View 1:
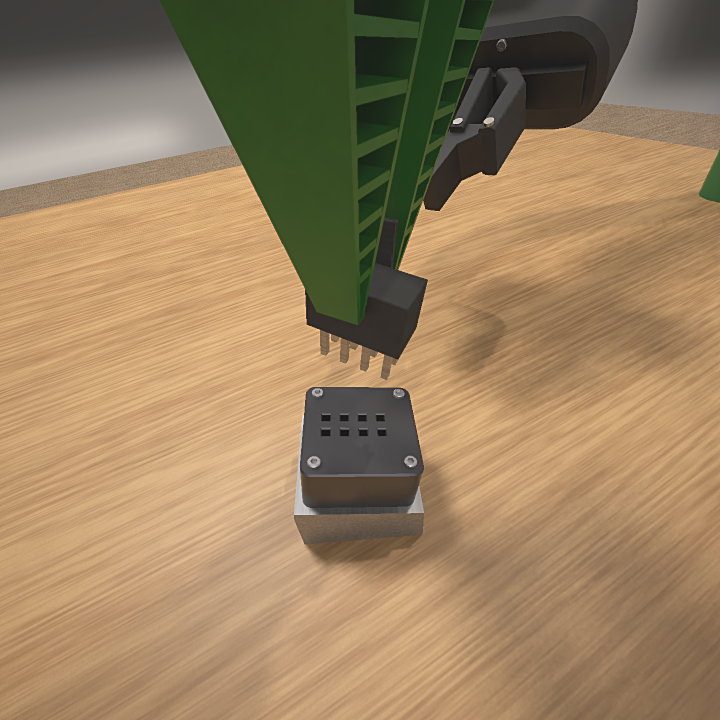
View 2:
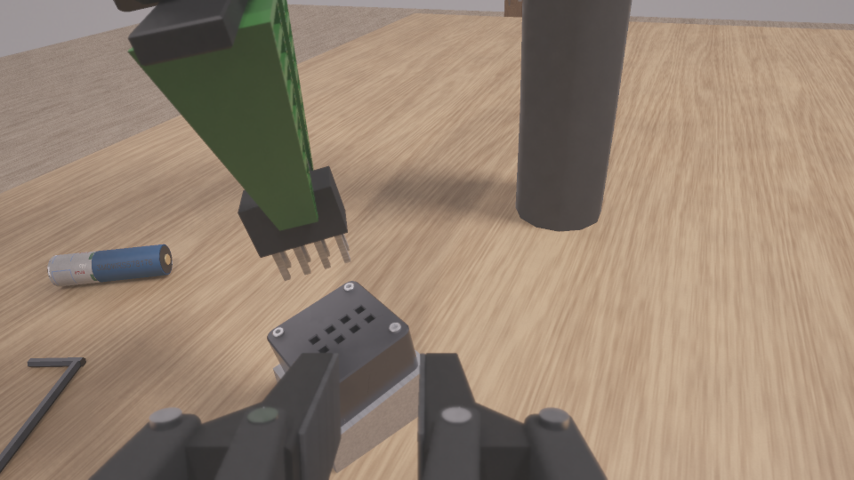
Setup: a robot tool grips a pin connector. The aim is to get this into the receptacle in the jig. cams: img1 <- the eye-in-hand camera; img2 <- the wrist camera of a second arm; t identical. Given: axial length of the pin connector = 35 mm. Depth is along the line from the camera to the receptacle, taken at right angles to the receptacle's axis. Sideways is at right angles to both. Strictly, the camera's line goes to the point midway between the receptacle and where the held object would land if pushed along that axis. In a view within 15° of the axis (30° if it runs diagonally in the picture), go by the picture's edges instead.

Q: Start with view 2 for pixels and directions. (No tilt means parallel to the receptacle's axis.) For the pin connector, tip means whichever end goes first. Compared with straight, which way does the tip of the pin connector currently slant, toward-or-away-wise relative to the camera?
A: Toward the camera
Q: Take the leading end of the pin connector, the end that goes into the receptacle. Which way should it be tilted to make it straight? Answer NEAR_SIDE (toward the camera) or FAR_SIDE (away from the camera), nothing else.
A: FAR_SIDE
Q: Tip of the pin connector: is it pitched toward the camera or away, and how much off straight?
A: Toward, 4.7°
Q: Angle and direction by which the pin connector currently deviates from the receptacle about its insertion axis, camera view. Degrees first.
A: 27.9° clockwise
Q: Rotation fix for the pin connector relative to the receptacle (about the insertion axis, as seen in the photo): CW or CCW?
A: CCW
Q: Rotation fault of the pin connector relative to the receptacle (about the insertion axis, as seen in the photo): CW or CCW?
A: CW
